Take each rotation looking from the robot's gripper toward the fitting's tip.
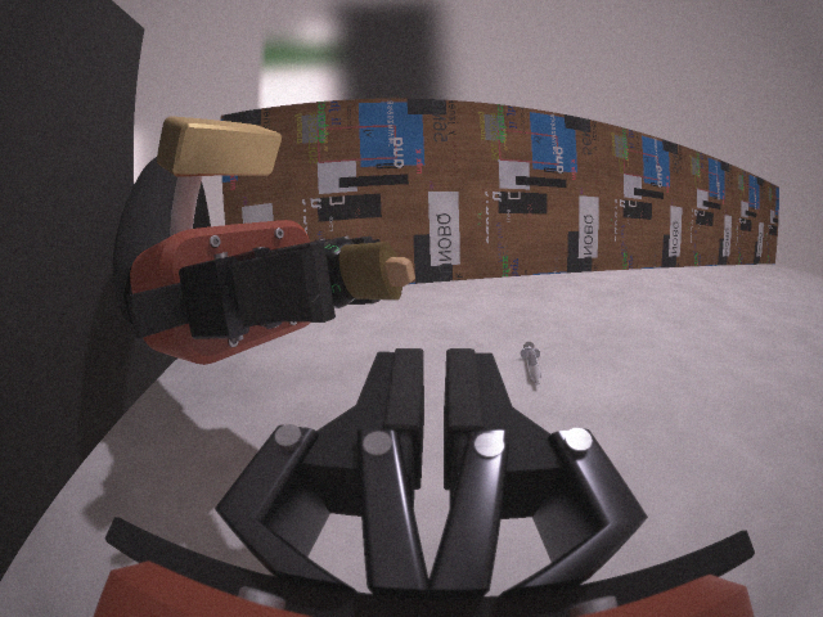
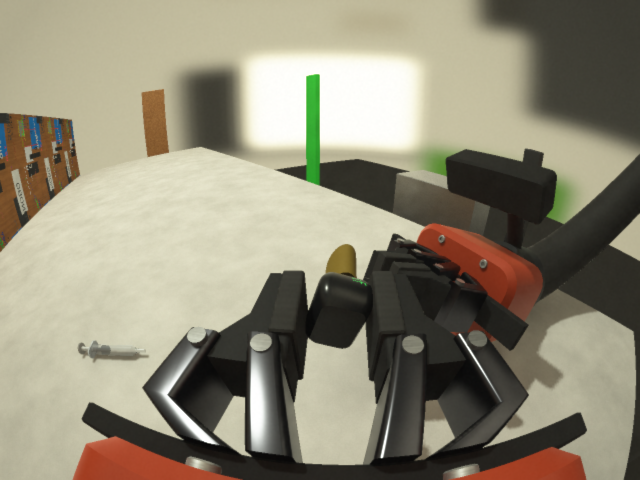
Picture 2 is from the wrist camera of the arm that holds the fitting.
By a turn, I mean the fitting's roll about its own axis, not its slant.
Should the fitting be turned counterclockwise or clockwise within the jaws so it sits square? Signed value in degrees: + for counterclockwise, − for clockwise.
+17
